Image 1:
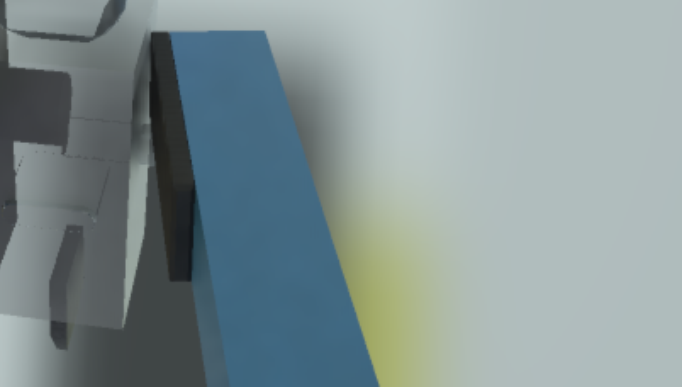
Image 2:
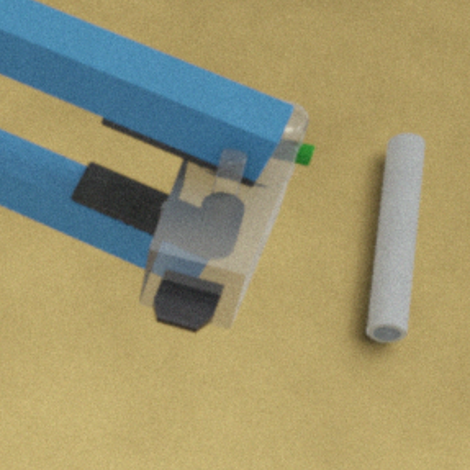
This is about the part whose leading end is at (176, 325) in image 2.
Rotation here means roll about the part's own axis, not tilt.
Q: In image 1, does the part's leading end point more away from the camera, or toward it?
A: away
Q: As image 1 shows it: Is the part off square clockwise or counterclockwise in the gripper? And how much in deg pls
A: clockwise, 11°
